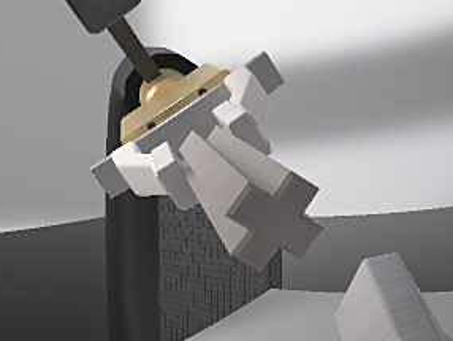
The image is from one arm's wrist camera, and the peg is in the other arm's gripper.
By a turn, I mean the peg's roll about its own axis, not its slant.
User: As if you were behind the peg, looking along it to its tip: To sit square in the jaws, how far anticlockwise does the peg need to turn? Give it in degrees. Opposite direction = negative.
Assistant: +22

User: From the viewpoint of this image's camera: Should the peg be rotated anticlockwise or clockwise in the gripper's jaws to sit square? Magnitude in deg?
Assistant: clockwise, 22 deg
